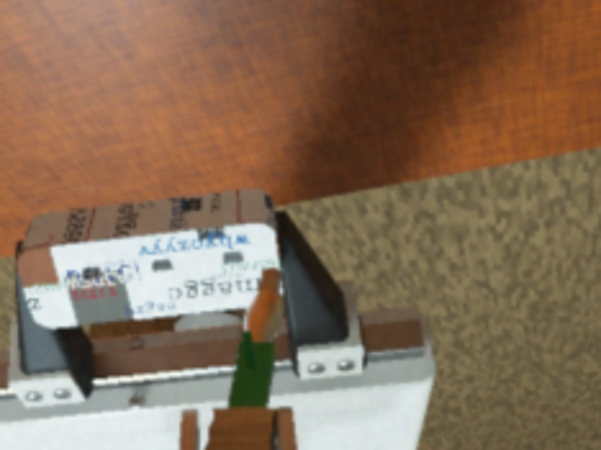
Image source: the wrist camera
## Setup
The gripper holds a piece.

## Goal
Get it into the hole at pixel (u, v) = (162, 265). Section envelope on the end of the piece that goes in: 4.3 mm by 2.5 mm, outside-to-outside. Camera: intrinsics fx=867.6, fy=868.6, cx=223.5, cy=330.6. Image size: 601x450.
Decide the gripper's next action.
Tilt the piece's rear end 8° right and 5° closer to the camera, pivoting on its tip. Shift the piece 22.4 mm left and 9.4 mm farther from the camera. Then slide it straight in.
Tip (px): [271, 272]
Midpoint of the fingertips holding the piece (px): [237, 425]
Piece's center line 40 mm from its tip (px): [245, 423]
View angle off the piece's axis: 38°
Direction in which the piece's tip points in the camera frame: [0.14, -0.65, 0.74]
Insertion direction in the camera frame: [0.00, -0.60, 0.80]
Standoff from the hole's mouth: 17.1 mm
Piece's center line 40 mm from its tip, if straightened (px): [282, 410]
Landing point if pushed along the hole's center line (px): [267, 228]
